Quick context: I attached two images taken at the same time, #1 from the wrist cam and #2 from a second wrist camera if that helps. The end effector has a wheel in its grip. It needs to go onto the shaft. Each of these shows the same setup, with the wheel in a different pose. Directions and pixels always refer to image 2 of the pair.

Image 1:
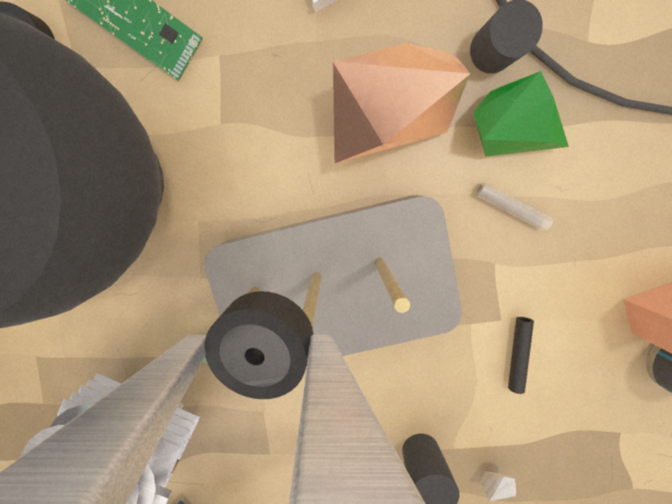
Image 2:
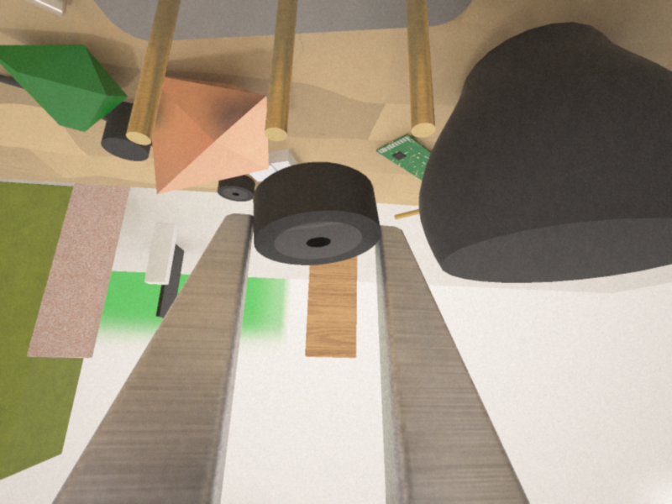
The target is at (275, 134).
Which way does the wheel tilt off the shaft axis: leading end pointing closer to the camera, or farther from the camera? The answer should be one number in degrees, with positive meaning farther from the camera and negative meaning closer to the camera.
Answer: 7.4

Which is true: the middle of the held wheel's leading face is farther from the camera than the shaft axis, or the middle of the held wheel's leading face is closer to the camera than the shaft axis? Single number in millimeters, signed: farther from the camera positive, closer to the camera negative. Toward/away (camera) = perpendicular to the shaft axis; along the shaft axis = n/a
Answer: 4.0
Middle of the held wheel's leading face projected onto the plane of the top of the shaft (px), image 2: (316, 149)

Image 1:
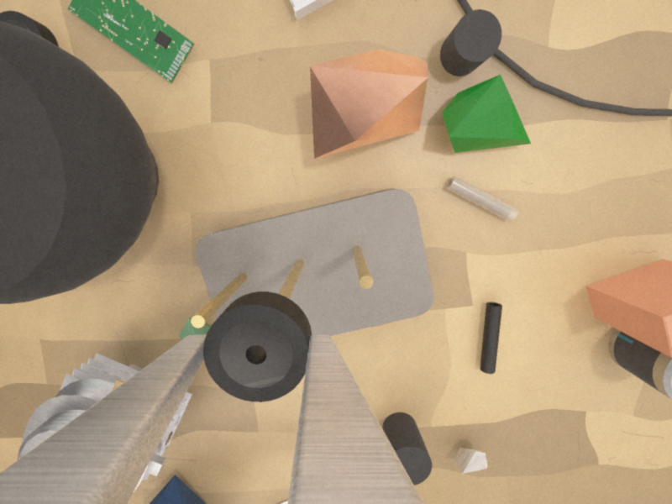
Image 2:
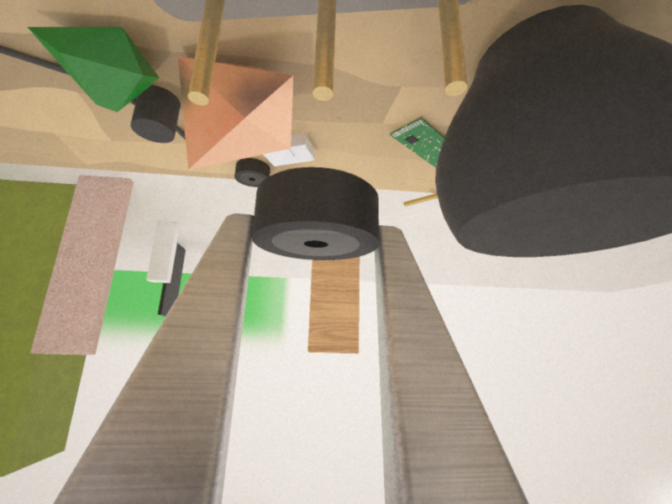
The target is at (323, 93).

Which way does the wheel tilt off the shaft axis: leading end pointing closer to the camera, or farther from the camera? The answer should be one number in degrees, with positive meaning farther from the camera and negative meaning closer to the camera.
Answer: 0.0

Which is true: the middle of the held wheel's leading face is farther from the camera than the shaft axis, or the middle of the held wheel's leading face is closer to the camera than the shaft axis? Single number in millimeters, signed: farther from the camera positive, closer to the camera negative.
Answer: 0.0
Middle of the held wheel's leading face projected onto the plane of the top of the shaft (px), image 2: (323, 93)

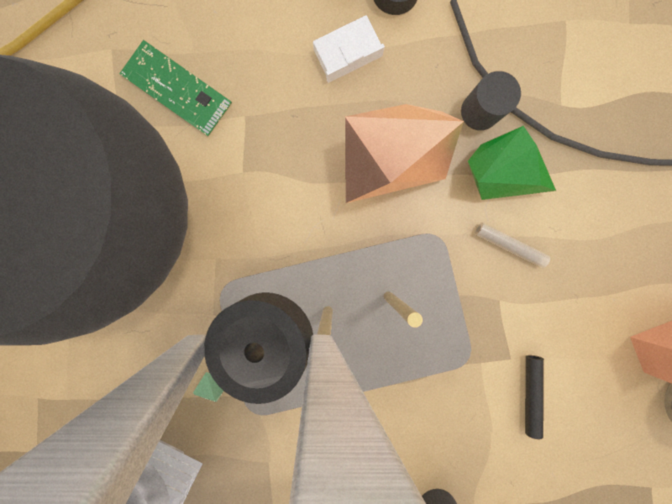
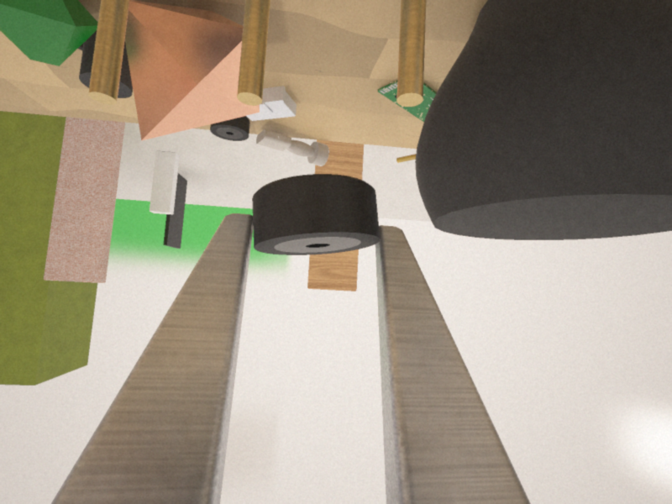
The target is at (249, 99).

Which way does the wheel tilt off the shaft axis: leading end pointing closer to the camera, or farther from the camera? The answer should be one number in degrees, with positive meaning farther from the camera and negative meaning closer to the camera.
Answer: 4.6

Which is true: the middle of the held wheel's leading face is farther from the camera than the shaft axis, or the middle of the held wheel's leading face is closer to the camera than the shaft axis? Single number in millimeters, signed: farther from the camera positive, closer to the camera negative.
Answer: 5.3
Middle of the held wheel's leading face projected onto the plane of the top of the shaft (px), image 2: (319, 121)

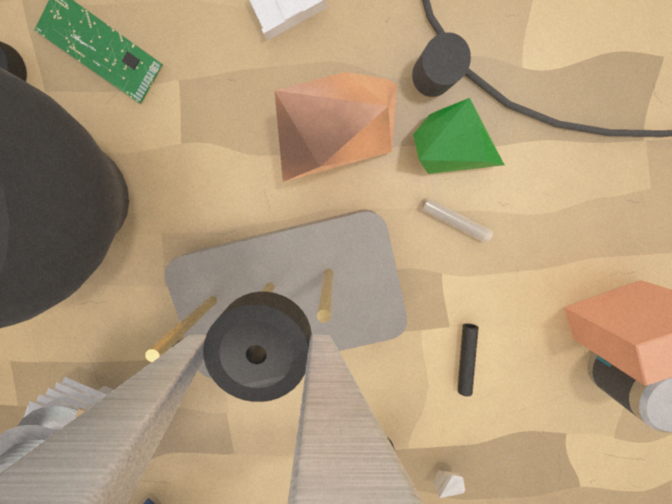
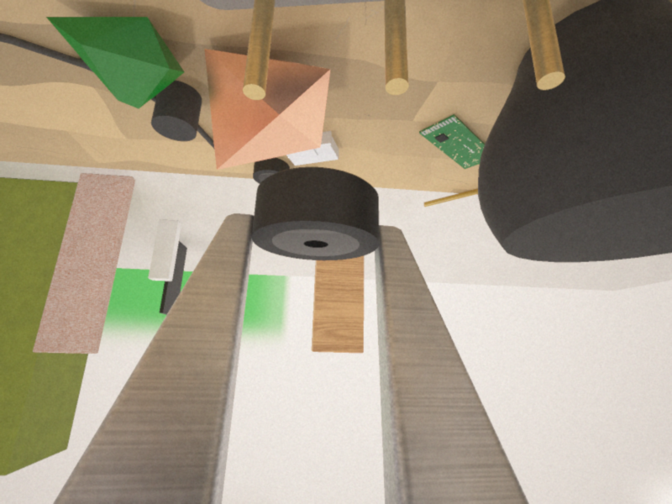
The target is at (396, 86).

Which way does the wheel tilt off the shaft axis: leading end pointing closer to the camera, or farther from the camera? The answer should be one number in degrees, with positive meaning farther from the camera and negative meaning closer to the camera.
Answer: 0.5

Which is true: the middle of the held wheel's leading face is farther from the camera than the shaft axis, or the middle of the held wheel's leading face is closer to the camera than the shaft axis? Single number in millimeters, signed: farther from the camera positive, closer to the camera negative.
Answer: 7.5
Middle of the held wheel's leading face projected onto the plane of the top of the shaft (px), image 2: (322, 110)

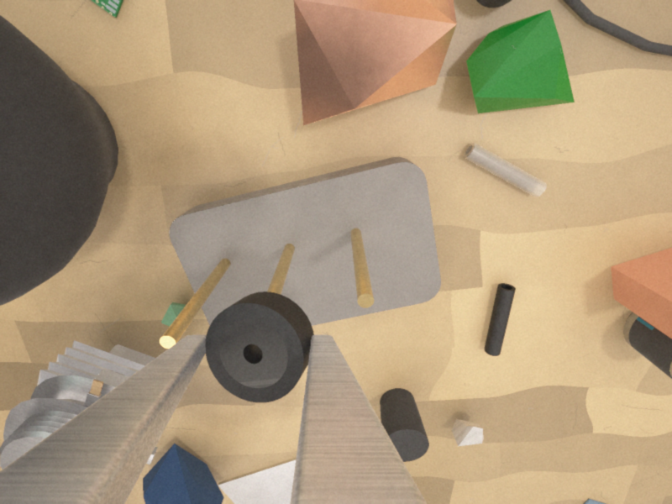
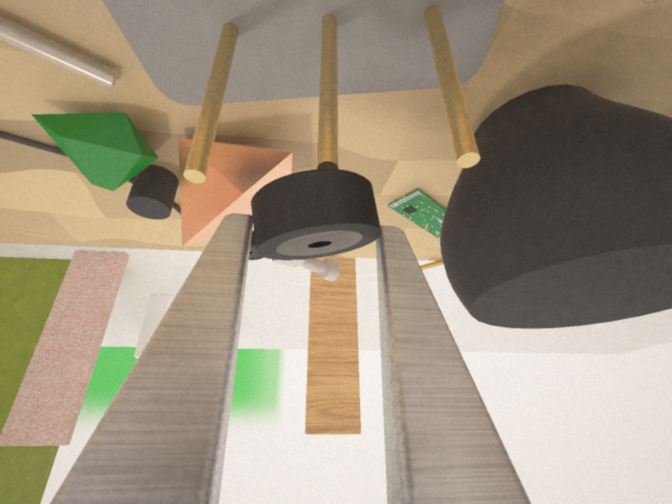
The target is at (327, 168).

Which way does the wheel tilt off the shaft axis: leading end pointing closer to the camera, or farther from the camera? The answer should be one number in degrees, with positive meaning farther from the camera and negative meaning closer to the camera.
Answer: -14.4

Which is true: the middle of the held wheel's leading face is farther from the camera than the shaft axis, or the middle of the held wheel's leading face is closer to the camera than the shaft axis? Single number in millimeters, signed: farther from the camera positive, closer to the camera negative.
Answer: 0.2
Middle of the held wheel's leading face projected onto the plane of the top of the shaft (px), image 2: (313, 168)

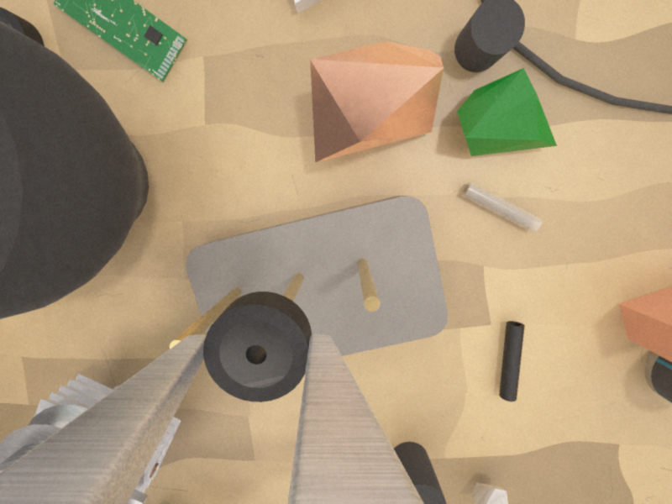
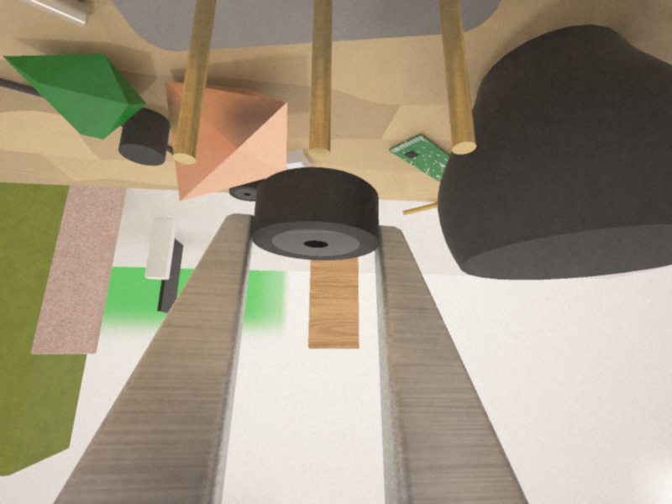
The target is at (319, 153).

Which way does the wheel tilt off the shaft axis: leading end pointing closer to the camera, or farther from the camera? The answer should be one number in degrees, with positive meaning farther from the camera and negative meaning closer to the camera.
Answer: 1.5

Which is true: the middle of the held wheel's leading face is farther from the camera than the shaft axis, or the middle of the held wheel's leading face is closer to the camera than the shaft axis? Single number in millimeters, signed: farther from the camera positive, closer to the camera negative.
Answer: 1.3
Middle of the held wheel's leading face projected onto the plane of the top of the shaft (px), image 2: (319, 156)
